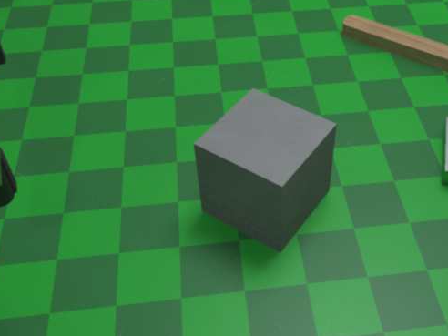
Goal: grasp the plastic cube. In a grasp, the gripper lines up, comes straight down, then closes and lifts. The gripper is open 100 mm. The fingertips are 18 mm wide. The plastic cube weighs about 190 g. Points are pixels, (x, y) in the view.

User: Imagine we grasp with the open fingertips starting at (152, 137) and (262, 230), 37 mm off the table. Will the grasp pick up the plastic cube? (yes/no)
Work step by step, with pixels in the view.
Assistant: Way in: clear.
The fingers overlap it by 22 mm from their tips.
They only catch its edge, so the first finger pushes it aside.
Answer: no
